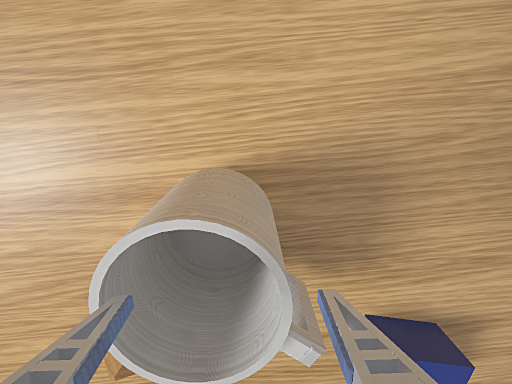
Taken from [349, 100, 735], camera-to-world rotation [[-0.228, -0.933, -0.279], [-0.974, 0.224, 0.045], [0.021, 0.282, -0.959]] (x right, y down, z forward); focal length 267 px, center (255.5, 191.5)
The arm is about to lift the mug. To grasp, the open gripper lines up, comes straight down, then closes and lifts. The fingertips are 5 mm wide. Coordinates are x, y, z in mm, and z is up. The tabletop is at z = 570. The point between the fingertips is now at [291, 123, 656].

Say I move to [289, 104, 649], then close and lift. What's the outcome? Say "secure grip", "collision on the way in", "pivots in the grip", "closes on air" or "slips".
secure grip

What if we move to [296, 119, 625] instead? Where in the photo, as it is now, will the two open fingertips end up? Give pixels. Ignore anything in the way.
[165, 242] and [306, 238]

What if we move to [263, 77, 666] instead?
[281, 361] and [473, 355]

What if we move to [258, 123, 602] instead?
[192, 284] and [304, 281]

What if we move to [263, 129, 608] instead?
[176, 285] and [293, 282]

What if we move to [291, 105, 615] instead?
[203, 237] and [333, 233]

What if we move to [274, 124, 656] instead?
[147, 338] and [321, 332]

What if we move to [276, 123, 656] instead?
[148, 334] and [323, 328]
